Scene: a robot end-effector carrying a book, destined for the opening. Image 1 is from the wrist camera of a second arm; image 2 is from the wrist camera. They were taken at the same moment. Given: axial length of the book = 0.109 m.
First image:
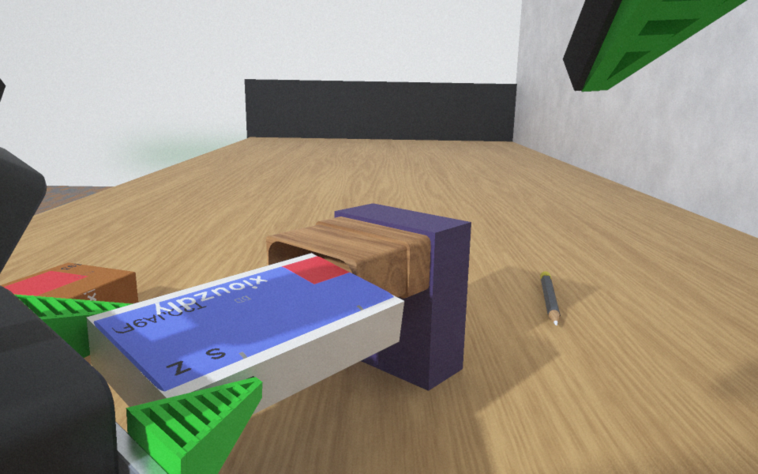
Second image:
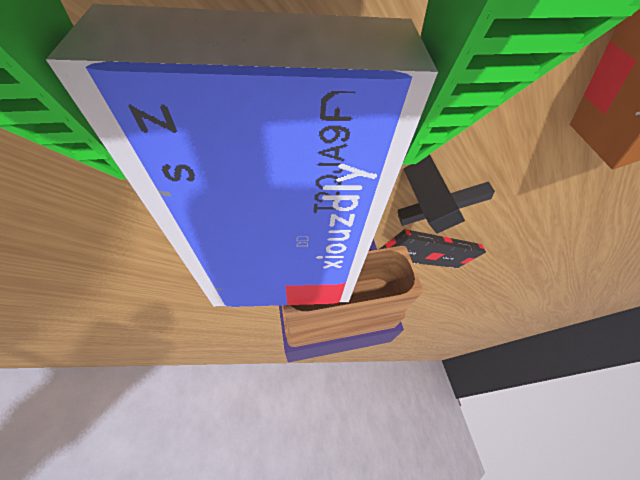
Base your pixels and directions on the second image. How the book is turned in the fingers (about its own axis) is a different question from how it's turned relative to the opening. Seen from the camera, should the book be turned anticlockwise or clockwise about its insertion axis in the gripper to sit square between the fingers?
Anticlockwise
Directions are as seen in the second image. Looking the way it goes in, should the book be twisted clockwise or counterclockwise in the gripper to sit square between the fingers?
It should be twisted counterclockwise in the gripper.
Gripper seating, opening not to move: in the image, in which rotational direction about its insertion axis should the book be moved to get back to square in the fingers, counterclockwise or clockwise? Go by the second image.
Counterclockwise
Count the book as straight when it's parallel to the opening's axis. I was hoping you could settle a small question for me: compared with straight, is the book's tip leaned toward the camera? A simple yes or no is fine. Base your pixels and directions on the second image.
Yes
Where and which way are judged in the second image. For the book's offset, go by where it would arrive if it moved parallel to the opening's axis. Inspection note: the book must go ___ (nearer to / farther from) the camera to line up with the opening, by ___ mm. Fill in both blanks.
Farther from, 5.6 mm
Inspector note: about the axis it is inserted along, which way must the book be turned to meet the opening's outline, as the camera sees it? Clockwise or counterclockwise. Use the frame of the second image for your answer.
counterclockwise
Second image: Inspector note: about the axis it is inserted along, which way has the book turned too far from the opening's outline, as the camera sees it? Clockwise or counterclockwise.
clockwise
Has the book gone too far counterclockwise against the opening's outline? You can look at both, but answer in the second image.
No
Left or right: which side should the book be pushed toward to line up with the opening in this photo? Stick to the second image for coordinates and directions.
right
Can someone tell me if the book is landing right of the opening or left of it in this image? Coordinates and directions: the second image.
It's landing left of it.
